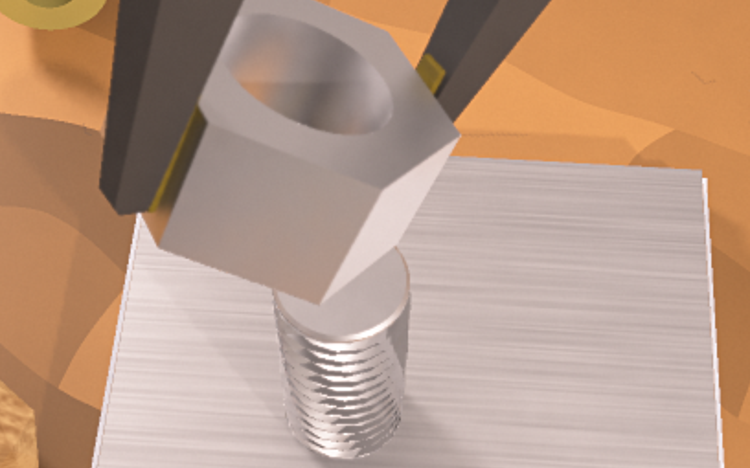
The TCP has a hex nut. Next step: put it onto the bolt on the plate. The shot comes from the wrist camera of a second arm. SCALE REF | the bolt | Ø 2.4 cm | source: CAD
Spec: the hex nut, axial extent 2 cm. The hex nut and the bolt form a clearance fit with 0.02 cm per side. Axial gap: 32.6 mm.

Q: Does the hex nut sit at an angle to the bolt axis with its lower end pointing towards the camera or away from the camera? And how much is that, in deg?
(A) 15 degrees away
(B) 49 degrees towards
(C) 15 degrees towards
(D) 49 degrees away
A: C

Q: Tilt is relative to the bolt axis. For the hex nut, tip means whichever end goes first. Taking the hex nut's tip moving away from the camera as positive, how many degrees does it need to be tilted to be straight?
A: 15°

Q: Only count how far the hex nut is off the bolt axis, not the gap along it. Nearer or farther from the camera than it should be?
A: nearer

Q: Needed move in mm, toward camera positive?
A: -5 mm

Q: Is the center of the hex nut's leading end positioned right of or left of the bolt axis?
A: Left

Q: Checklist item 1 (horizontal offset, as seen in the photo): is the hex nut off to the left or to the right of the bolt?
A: Left

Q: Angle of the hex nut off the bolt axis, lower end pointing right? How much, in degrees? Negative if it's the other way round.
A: -25

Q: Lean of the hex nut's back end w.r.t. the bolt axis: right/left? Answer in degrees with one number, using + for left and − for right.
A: -25
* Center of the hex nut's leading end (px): [252, 191]
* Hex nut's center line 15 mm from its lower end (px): [292, 105]
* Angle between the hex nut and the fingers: 0 degrees
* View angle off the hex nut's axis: 55 degrees
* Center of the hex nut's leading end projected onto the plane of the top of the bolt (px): [268, 311]
